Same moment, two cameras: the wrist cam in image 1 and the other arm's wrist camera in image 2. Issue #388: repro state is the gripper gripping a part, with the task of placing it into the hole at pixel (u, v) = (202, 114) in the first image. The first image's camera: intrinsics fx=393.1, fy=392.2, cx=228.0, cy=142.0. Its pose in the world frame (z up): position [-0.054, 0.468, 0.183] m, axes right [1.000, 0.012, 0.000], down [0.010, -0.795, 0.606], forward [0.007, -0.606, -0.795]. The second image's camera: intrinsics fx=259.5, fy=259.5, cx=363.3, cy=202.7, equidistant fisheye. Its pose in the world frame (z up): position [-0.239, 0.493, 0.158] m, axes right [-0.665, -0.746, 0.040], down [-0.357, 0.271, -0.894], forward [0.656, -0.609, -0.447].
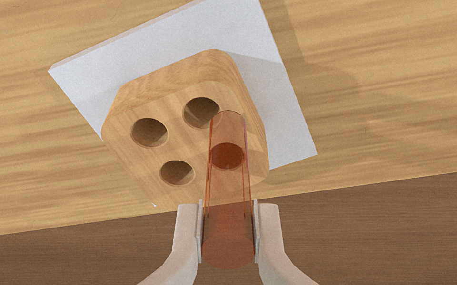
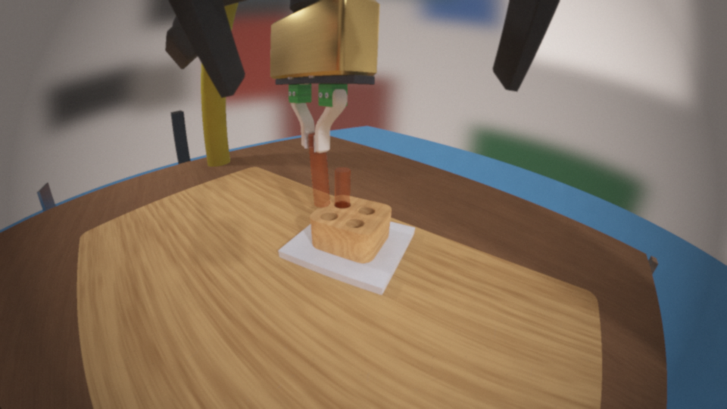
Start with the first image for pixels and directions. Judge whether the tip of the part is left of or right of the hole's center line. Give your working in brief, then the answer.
Leading end at (227, 124), hole at (202, 114)
Gap along the axis ≈ 7.5 mm
Pushed straight in, it lands at (227, 114)
Its miss has a component of 25.7 px right
Scale that way ≈ 2.3 px/mm
Offset = 25.7 / 2.3 = 11.2 mm
Answer: Right
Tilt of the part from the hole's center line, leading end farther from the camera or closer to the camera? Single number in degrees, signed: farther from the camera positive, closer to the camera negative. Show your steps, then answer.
If it were straight, the part would be seen about 35° from end-on
It's seen about 31° from end-on
Its rear end leans 35 - 31 = 4° closer to the camera, so its leading end points farther from the camera
Answer: +4
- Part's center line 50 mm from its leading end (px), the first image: (228, 207)
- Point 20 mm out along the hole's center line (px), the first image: (199, 142)
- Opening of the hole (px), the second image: (329, 215)
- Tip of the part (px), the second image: (322, 204)
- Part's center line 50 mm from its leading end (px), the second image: (318, 153)
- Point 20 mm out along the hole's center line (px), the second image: (328, 196)
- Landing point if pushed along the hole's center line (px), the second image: (322, 211)
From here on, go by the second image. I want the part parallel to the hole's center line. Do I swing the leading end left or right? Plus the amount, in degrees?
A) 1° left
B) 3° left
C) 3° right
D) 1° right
B
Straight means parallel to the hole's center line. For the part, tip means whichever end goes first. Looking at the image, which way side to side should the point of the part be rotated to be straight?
Left
